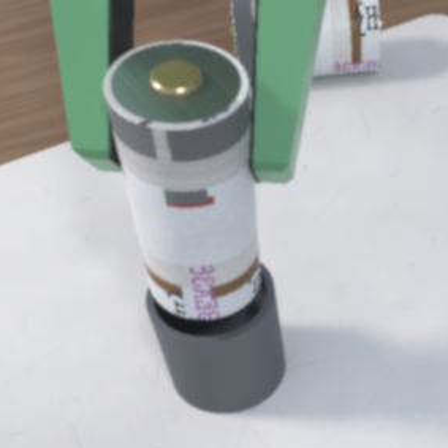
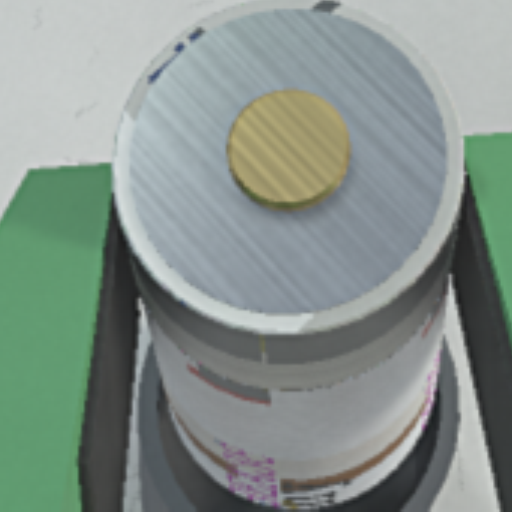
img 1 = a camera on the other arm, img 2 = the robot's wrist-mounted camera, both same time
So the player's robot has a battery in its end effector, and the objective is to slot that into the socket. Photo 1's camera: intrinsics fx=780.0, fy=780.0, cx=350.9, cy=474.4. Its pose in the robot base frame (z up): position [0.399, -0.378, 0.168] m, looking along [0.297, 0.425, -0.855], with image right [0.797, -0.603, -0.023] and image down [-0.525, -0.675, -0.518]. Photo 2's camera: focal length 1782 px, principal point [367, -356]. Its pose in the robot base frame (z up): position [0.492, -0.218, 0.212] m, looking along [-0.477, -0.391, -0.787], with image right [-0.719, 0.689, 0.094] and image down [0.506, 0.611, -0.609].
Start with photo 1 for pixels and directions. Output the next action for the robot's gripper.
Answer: Swing the battery's rear end 4° left and 3° farther from the camera, pivoting on its bottom. Shift the battery 1.6 mm farther from the camera. Then push it straight in.
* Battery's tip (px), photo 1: [205, 278]
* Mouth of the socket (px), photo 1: [210, 293]
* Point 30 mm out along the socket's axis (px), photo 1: [185, 192]
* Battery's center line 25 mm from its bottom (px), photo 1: [192, 192]
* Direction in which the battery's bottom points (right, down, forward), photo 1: [-0.06, 0.50, 0.87]
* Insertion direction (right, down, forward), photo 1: [0.02, 0.52, 0.86]
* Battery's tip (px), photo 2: [301, 362]
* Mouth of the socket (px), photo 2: [300, 399]
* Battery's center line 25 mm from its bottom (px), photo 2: [295, 271]
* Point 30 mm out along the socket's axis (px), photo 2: [322, 302]
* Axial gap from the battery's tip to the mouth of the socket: 6.6 mm
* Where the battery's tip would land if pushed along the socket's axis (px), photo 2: [296, 382]
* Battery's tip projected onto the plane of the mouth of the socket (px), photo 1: [210, 298]
